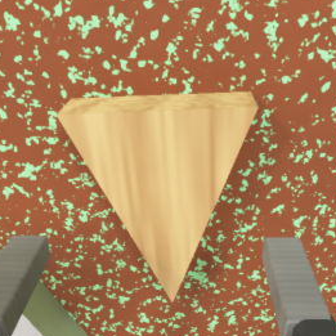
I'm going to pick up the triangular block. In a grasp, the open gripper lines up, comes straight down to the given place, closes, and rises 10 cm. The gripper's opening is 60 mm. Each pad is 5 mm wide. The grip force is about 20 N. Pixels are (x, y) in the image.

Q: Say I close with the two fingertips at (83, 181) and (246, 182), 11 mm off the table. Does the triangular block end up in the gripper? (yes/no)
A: yes
